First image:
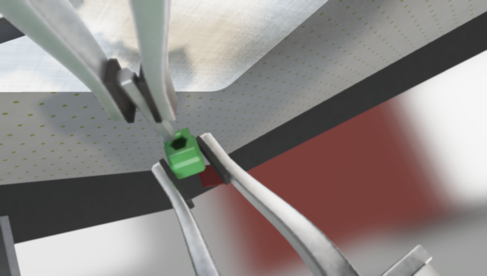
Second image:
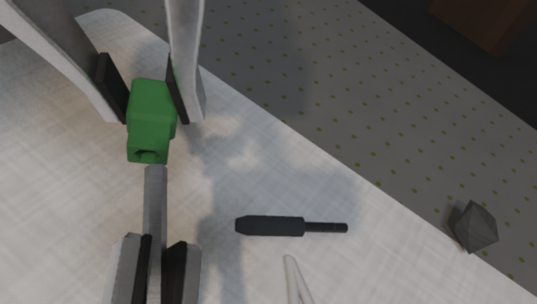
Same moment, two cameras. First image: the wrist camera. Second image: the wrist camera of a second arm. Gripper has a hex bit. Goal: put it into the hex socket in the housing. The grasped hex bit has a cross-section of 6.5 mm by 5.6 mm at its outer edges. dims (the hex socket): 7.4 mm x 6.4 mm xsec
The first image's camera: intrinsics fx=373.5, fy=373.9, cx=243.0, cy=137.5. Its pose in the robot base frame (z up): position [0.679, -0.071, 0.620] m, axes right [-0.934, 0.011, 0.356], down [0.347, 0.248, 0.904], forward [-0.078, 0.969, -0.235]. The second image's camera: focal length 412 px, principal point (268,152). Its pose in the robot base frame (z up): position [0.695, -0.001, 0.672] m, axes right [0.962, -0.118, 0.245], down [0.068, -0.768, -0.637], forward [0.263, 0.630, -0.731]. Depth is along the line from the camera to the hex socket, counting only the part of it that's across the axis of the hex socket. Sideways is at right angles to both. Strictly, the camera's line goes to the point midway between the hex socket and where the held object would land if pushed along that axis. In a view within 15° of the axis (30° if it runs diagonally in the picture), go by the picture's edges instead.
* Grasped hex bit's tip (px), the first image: (169,136)
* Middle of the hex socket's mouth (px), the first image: (178,141)
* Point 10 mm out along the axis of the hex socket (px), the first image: (173,130)
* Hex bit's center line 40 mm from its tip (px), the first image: (130,83)
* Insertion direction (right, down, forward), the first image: [0.03, 0.44, 0.90]
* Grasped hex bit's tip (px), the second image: (156,167)
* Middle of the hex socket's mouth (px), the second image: (147,156)
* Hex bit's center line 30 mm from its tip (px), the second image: (154,270)
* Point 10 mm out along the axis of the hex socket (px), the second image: (142,188)
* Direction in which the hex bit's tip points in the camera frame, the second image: [-0.11, -0.88, 0.46]
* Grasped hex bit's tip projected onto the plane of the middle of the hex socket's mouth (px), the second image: (156,162)
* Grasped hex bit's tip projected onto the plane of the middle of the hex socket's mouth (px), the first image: (169,137)
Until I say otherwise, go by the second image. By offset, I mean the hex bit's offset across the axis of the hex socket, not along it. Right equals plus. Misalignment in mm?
2.8 mm
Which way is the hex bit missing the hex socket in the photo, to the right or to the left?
It's missing it to the right.
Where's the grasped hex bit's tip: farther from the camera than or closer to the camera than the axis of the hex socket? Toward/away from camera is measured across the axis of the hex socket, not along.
Farther
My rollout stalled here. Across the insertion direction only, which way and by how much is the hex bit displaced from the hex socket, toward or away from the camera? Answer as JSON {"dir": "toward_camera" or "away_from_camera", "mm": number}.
{"dir": "away_from_camera", "mm": 2.8}
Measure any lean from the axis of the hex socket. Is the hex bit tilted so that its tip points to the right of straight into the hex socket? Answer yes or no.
no
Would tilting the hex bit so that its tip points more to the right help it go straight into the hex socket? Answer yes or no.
yes
